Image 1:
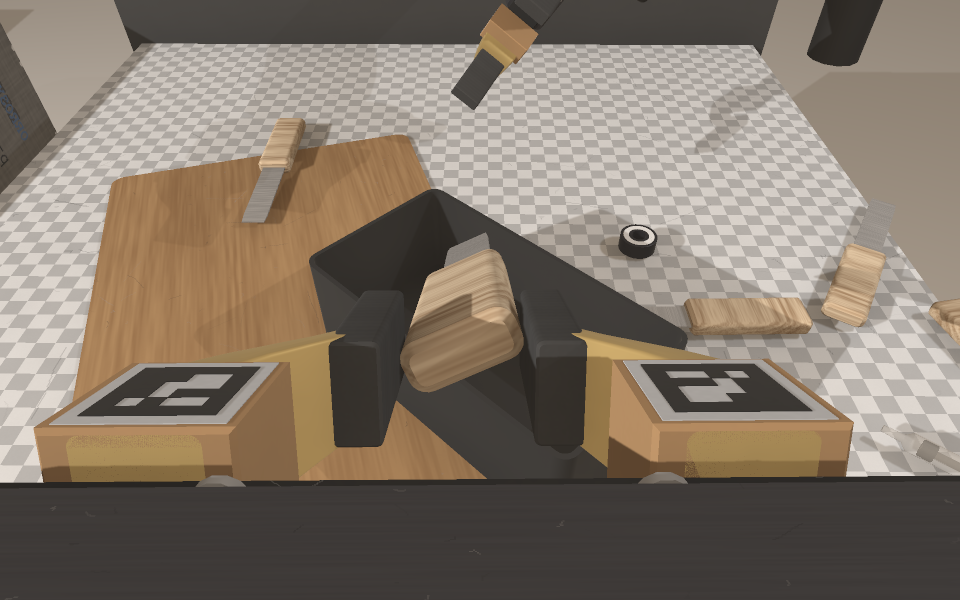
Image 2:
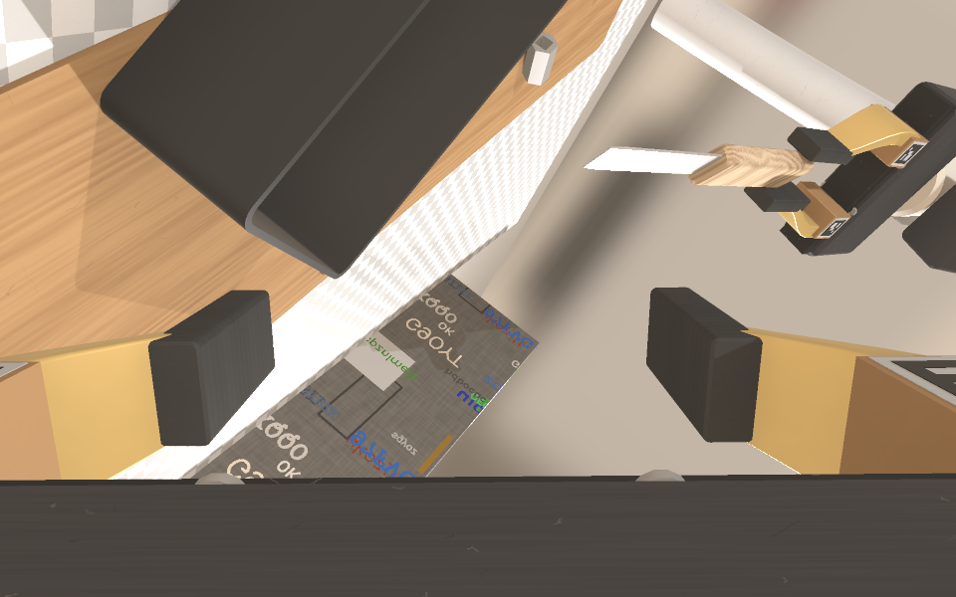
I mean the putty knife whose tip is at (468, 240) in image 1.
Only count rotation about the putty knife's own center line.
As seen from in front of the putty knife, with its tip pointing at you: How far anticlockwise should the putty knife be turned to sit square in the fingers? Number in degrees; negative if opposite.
24
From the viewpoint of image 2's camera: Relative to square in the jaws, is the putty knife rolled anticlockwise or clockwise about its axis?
Clockwise
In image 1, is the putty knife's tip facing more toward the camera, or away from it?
Away
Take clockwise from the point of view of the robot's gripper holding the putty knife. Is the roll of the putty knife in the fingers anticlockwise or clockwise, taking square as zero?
Anticlockwise
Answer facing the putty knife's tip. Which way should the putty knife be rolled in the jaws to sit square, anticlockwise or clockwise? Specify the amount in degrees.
24 degrees anticlockwise
